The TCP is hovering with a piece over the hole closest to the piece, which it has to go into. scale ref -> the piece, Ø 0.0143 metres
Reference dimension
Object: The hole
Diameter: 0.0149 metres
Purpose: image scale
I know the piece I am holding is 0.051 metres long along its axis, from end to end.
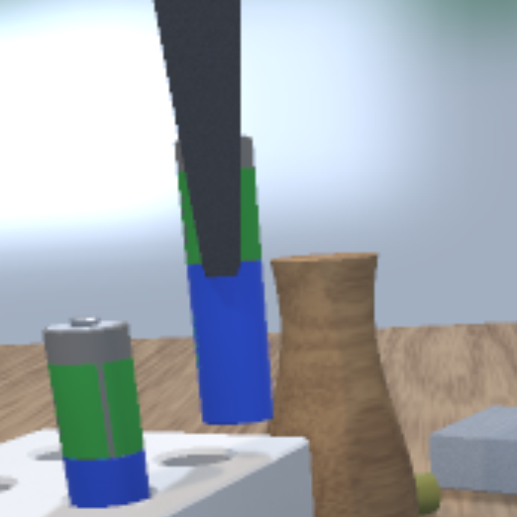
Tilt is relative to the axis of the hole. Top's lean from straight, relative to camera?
4° away from the camera.

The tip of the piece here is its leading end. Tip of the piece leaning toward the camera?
Yes

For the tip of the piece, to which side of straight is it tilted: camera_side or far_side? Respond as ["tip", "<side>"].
["tip", "camera_side"]

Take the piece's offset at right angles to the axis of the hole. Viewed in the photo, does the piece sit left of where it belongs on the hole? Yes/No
No

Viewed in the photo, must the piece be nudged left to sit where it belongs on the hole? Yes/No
Yes

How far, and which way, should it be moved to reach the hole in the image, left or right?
9.3 mm left
